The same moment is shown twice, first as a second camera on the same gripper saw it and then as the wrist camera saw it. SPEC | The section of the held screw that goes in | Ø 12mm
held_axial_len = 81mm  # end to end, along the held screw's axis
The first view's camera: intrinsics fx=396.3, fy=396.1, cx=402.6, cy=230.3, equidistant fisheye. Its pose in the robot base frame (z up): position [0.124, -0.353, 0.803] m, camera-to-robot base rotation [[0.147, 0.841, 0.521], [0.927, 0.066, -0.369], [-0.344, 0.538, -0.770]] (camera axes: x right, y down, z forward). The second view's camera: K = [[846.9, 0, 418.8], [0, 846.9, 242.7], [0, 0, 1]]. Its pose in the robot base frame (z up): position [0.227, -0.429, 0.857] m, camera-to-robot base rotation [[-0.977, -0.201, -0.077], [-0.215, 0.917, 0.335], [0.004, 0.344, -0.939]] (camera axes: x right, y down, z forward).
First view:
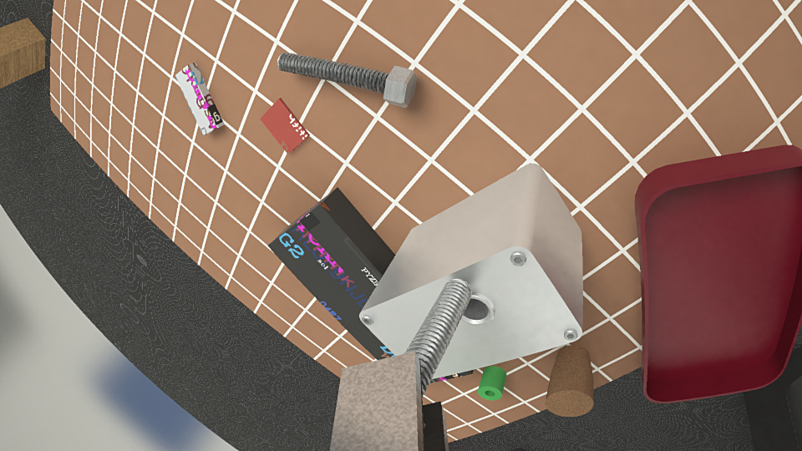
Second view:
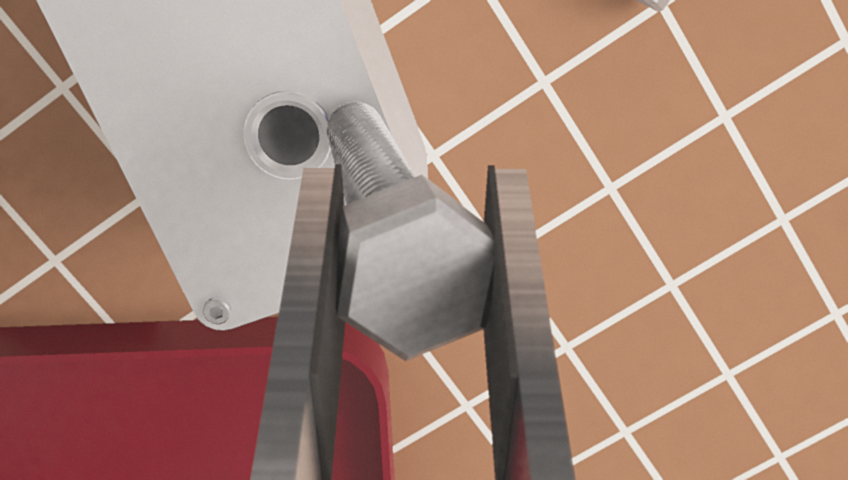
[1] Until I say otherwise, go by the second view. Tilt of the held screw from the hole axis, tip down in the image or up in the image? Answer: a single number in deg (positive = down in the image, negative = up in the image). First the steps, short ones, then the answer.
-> Tip at (354, 128)
50 mm back along its center line: (387, 205)
If it were straight, that would be at (331, 200)
The difference has a component of 5.8 px down in the image
At about 6.3 px/mm, that's 5.8 / 6.3 = 0.9 mm
Its back end leans asin(0.9 / 50) = 1° that way, so its tip points up in the image
Answer: -1
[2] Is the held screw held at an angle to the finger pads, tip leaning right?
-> No
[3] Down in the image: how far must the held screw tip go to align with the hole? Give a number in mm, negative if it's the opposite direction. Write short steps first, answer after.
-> Tip at (354, 128), hole at (287, 137)
Gap along the axis ≈ 2.1 mm
Pushed straight in, it lands at (355, 126)
Its miss has a component of 10.3 px up in the image
Scale that way ≈ 4.71 px/mm
Offset = 10.3 / 4.71 = 2.2 mm
Answer: 2.2
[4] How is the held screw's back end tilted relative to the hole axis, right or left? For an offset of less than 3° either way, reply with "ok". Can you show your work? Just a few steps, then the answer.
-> Tip at (354, 128)
50 mm back along its center line: (387, 205)
If it were straight, that would be at (331, 200)
The difference has a component of 54.9 px right
At about 6.59 px/mm, that's 54.9 / 6.59 = 8.3 mm
Its back end leans asin(8.3 / 50) = 10° that way, so its tip points left
Answer: Right
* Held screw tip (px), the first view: (458, 290)
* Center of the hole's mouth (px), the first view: (473, 311)
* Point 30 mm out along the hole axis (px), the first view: (455, 364)
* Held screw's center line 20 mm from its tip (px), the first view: (444, 317)
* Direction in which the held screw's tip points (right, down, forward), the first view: [0.38, -0.39, 0.84]
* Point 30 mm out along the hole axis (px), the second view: (263, 175)
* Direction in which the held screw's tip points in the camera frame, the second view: [-0.17, -0.36, 0.92]
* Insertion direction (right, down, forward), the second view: [0.00, -0.34, 0.94]
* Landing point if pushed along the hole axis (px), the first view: (459, 287)
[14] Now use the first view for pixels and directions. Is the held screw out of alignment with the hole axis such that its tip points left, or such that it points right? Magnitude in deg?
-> 4° right
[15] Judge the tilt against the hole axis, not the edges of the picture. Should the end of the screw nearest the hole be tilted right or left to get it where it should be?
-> left
